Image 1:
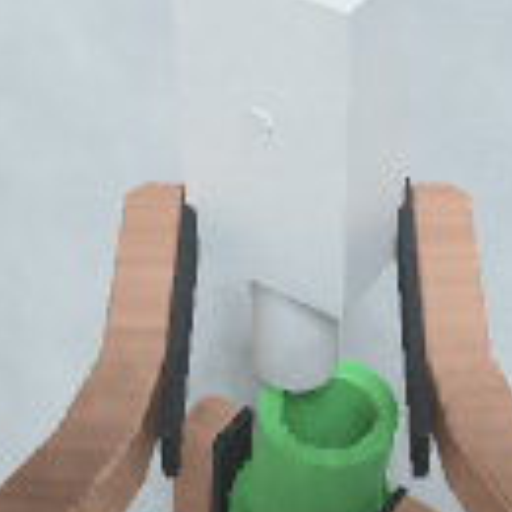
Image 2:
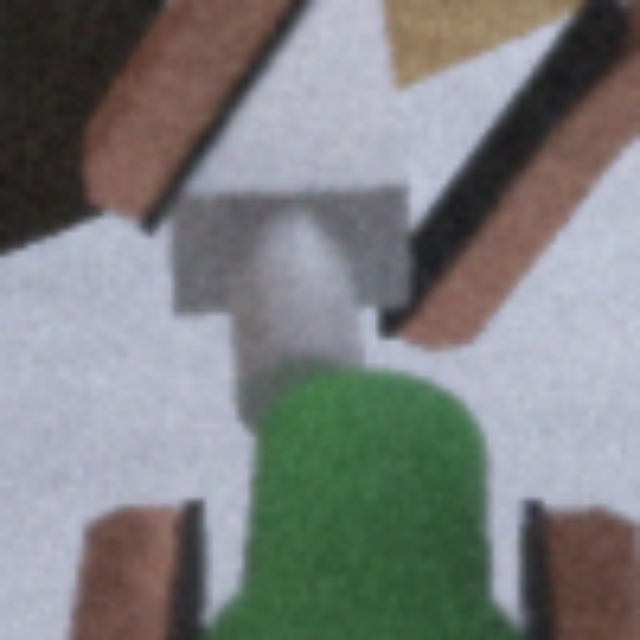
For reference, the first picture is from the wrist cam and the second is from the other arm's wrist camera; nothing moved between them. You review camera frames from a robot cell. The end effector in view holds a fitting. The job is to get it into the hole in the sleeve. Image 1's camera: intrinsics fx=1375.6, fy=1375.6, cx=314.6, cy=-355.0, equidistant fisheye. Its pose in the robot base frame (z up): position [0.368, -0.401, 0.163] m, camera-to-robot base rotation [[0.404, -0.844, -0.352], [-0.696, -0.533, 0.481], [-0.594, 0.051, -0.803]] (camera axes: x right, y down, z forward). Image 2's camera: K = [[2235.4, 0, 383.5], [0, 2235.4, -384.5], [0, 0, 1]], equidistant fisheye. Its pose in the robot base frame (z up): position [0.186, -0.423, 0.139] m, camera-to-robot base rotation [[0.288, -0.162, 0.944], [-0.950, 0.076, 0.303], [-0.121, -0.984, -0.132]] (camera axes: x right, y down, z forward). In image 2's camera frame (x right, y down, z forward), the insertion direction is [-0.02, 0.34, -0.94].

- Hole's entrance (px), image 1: (328, 410)
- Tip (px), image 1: (296, 361)
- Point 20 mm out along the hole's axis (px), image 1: (355, 257)
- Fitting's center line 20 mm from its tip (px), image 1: (294, 190)
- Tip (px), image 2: (302, 405)
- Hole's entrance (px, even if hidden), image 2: (370, 457)
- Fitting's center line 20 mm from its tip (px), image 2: (285, 187)
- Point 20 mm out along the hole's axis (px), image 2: (378, 230)
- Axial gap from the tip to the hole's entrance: 4 mm
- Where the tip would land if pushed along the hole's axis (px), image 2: (298, 457)
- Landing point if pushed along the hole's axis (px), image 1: (292, 390)

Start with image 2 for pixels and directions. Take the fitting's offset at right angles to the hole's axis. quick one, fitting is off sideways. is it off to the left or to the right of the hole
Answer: to the left

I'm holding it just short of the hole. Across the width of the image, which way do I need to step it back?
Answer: To the right.

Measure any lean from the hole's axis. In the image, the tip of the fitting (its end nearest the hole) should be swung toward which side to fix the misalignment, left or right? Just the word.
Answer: left

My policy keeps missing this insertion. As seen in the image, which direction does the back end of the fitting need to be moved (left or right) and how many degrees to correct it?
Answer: Right, 6 degrees

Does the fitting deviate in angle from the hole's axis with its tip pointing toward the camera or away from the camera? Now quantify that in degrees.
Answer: 0°

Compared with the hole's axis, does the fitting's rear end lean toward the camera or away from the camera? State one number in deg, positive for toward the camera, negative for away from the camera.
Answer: 0

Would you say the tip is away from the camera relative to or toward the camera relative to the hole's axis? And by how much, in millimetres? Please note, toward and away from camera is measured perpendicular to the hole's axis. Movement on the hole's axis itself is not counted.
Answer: 0 mm

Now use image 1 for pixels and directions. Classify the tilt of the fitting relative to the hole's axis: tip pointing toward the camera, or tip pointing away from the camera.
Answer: Toward

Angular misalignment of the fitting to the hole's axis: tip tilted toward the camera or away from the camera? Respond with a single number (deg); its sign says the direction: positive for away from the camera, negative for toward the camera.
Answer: -2
